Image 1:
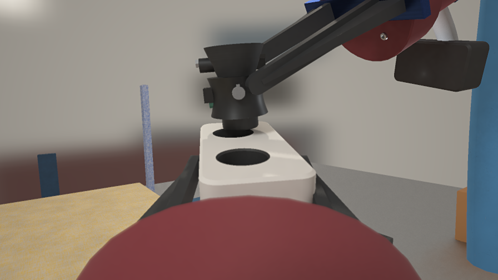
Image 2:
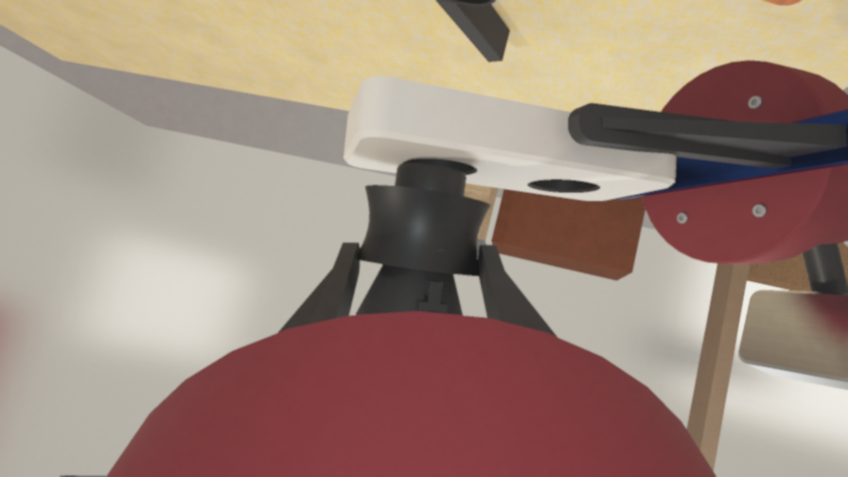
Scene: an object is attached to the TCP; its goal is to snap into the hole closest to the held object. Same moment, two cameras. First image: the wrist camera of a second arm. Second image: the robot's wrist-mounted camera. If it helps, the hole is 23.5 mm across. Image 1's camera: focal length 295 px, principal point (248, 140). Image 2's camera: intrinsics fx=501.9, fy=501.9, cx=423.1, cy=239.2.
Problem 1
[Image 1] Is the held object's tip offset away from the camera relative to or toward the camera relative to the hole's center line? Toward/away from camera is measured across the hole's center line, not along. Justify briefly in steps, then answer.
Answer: Image 1: tip at (240, 127), hole at (233, 132)
Image 2: tip at (432, 170), hole at (439, 167)
Let g be the gap along the axis, d the offset away from image 1's camera, and s the offset to the right in image 1
s ≈ 4.8 mm
In image 1 it looks 3.3 mm out along the axis: 0.97 g + 0.24 d = 3.3
In image 2 it looks -2.3 mm across the axis (right is positive): -0.93 d + 0.37 s = -2.3
Solving: g = 2.3 mm, d = 4.4 mm
Answer: away
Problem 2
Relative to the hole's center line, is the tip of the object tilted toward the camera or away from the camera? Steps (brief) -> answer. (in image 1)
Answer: If it were straight, the object would be seen about 77° from end-on
It's seen about 78° from end-on
Its back end leans 78 - 77 = 1° away from the camera, so its tip points toward the camera
Answer: toward
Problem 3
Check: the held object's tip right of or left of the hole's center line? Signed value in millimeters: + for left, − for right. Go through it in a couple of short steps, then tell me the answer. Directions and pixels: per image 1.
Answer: Tip at (240, 127), hole at (233, 132)
Gap along the axis ≈ 2.3 mm
Pushed straight in, it lands at (240, 130)
Its miss has a component of 7.7 px right
Scale that way ≈ 1.6 px/mm
Offset = 7.7 / 1.6 = 4.8 mm
Answer: -4.8
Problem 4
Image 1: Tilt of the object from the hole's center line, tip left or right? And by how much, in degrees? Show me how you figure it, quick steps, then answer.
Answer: Tip at (240, 127)
30 mm back along its center line: (236, 78)
If it were straight, that would be at (239, 78)
The difference has a component of 3.1 px left
At about 1.65 px/mm, that's 3.1 / 1.65 = 1.9 mm
Its back end leans asin(1.9 / 30) = 4° that way, so its tip points right
Answer: right, 4°
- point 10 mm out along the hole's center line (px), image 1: (232, 116)
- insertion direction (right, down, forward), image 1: [0.02, 0.96, 0.27]
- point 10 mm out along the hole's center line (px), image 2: (436, 197)
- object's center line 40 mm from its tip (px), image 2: (414, 293)
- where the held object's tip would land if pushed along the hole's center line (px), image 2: (432, 163)
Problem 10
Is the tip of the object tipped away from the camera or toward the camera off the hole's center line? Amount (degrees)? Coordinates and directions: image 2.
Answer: toward, 3°
